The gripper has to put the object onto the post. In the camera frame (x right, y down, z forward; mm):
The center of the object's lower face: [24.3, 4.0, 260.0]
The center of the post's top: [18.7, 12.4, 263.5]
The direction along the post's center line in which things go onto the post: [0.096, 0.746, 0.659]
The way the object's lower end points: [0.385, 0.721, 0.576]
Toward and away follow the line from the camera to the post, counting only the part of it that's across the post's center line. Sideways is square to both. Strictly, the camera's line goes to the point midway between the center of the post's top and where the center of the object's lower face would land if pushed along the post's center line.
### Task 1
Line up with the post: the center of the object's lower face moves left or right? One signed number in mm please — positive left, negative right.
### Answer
6
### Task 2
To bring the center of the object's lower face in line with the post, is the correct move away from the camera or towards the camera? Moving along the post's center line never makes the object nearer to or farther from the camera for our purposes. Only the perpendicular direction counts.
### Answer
towards
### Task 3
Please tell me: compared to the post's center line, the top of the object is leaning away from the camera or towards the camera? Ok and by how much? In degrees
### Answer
2 degrees away
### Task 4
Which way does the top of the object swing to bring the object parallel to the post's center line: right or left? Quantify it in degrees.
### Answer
17 degrees right
